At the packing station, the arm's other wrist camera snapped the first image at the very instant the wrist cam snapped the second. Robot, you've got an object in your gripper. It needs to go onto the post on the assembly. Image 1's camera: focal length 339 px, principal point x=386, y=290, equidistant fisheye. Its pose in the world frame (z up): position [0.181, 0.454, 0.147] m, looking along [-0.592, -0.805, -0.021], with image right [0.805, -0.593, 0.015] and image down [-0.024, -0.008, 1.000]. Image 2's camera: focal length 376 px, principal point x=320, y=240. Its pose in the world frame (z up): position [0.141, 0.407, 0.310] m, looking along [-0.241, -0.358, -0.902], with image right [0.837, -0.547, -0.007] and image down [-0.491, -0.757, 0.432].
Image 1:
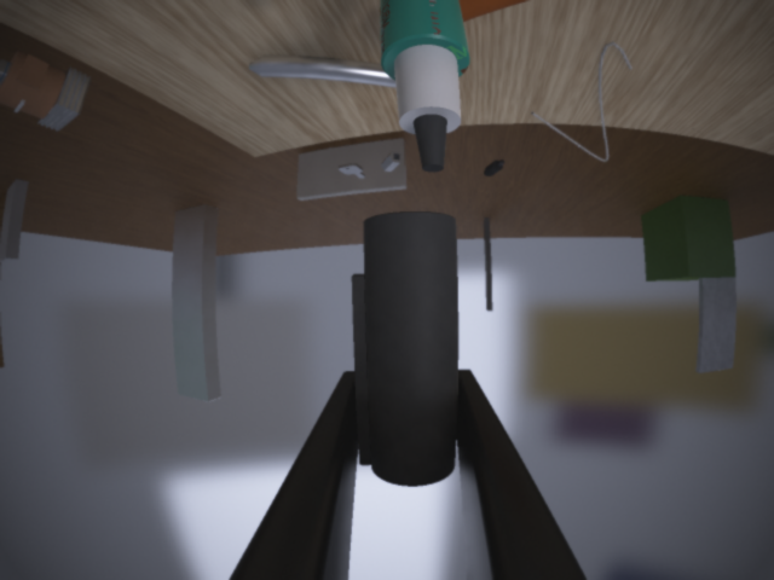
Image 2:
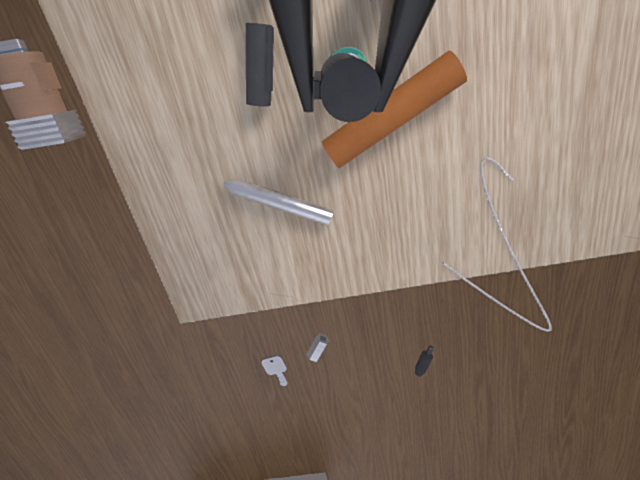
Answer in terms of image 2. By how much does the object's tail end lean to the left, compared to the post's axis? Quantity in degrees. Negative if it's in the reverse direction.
-0.4
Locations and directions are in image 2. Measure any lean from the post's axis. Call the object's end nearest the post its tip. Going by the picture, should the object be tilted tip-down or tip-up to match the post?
tip-down
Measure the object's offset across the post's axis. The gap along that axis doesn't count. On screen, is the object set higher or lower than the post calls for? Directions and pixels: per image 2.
lower
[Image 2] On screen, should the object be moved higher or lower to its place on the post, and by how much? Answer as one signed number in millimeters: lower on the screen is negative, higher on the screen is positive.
+2.4 mm
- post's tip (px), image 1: x=433, y=168
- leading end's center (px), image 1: x=409, y=220
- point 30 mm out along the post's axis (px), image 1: x=437, y=317
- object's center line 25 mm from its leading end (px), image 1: x=412, y=343
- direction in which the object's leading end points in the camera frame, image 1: [-0.02, -1.00, -0.02]
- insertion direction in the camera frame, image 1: [-0.01, -1.00, 0.02]
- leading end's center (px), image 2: x=341, y=76
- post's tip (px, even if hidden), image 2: x=351, y=70
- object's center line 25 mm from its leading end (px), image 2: x=345, y=82
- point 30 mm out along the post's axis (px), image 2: x=357, y=72
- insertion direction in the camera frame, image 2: [0.01, -0.43, 0.90]
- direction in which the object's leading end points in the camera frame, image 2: [0.00, -0.47, 0.88]
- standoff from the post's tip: 10.4 mm
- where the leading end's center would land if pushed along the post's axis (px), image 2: x=340, y=75
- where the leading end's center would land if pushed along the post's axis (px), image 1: x=408, y=172
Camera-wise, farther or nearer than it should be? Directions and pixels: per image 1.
Farther
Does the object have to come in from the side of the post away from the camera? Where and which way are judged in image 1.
Yes
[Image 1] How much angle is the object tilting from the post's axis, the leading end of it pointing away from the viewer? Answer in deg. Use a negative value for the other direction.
-2.4
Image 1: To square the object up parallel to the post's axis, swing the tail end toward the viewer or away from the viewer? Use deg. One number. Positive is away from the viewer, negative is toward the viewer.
-2.4
